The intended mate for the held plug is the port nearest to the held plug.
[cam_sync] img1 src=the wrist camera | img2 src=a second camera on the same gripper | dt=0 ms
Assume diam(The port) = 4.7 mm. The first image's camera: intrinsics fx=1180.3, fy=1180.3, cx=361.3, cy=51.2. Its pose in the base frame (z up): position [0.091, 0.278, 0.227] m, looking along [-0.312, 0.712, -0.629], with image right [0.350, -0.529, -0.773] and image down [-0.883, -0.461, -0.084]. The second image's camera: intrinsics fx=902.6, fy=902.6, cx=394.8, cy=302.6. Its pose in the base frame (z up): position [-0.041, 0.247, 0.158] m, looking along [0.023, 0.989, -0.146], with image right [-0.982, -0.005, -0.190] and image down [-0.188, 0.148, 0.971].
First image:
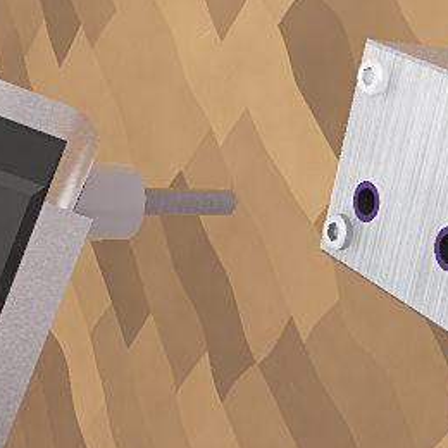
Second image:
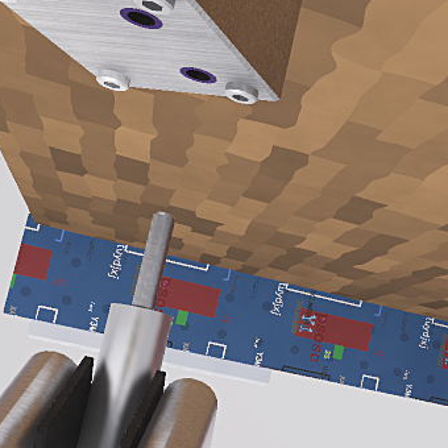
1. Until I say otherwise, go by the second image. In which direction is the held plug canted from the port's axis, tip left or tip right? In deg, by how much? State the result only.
0.0°
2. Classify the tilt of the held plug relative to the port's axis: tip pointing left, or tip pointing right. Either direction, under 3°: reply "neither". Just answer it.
neither
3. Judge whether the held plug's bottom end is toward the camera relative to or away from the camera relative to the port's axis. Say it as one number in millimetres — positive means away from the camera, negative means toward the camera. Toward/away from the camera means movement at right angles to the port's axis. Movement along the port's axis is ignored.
-0.3
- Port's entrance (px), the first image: (366, 201)
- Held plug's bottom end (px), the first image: (231, 202)
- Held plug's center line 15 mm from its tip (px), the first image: (145, 201)
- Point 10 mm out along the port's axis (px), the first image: (319, 201)
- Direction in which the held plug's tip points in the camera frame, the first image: [0.77, 0.09, 0.63]
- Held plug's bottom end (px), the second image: (165, 213)
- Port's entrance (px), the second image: (198, 75)
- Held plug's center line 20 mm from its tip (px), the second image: (139, 321)
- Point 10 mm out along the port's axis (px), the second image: (186, 125)
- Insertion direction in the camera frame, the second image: [0.19, -0.97, 0.15]
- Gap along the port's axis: 27.1 mm
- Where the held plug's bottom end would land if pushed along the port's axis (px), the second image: (198, 74)
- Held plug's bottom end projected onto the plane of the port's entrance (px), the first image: (367, 202)
